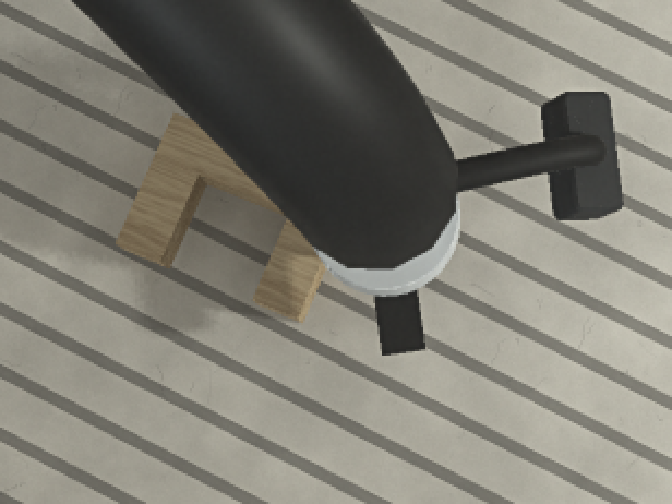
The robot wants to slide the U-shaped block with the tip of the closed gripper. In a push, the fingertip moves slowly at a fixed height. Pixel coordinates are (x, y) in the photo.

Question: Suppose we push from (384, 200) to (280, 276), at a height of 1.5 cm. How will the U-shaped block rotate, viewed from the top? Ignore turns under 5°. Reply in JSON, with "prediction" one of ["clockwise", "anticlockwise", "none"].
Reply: {"prediction": "clockwise"}
